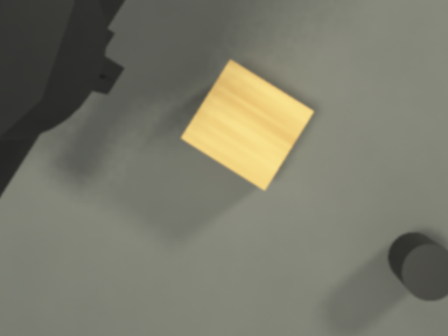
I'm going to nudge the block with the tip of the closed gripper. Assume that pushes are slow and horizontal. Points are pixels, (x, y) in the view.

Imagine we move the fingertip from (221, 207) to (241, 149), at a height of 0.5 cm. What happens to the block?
It slides along with almost no turn.
